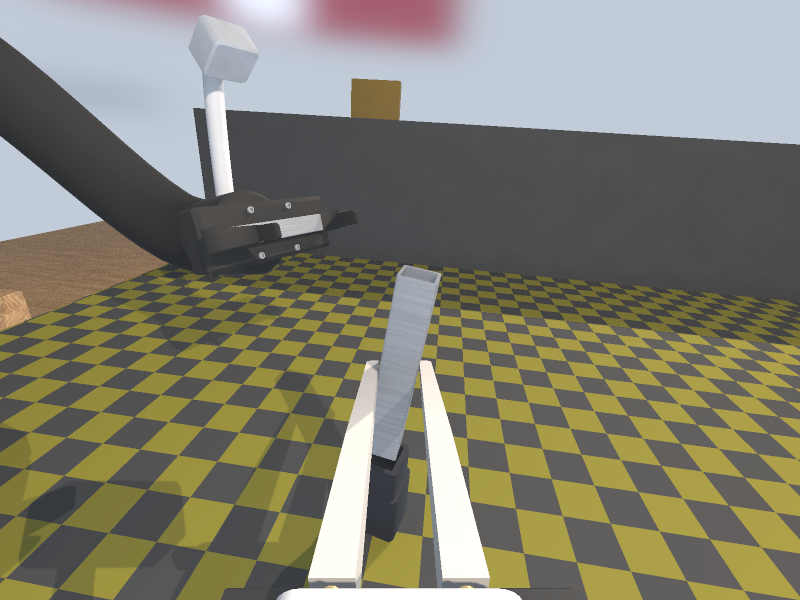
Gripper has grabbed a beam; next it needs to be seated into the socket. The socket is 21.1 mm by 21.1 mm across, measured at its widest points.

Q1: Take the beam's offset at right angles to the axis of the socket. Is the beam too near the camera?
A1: Yes
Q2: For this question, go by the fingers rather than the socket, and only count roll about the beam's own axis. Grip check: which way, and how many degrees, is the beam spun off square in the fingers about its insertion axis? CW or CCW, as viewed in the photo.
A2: CW 12.5°
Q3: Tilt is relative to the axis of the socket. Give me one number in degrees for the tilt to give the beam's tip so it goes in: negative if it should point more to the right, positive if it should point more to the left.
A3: -6.8°
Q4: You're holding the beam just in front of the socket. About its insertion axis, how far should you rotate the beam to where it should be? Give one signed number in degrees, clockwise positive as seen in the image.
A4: +8.4°
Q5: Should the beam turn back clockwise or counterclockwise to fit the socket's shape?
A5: clockwise
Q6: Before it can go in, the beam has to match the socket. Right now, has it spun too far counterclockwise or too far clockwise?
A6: counterclockwise
